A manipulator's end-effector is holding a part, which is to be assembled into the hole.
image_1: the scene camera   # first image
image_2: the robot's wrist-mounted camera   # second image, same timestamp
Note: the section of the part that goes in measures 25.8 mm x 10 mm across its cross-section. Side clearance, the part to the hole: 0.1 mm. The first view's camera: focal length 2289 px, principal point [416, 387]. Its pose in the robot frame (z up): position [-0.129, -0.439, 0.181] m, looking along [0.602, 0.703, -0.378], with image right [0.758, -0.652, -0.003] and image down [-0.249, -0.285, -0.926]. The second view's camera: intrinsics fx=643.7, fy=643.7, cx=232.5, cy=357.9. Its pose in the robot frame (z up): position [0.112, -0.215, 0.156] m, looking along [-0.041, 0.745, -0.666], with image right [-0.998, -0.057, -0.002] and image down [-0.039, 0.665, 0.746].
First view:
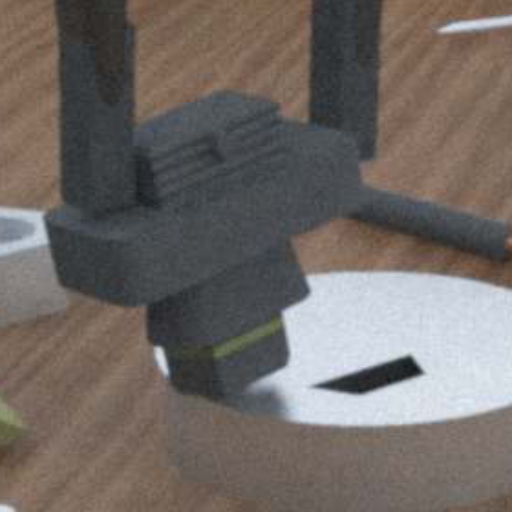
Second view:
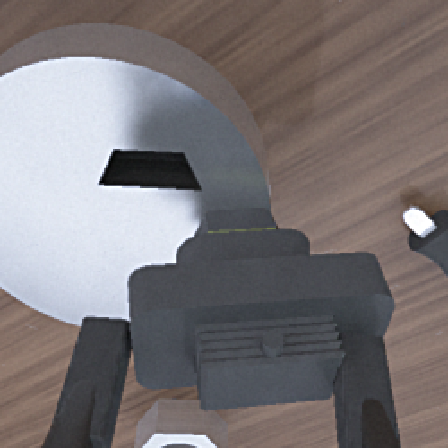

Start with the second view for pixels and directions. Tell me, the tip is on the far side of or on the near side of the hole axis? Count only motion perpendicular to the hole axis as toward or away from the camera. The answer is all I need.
far side
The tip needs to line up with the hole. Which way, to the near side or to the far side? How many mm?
11.7 mm to the near side
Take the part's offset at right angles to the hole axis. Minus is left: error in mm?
22.4 mm
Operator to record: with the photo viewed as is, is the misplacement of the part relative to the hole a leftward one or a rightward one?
Rightward
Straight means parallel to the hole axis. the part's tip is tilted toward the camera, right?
yes
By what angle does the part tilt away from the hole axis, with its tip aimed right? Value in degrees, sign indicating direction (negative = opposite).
-9
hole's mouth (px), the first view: [376, 377]
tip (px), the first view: [243, 376]
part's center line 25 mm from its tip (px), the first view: [217, 254]
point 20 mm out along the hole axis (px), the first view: [375, 278]
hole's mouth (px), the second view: [149, 169]
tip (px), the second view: [235, 222]
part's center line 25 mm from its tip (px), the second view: [251, 293]
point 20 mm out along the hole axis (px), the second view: [141, 219]
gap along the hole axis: 2.1 mm
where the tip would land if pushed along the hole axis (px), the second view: [235, 217]
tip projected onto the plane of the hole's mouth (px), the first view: [243, 386]
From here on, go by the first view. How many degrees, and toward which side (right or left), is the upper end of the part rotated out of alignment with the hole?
9° to the left
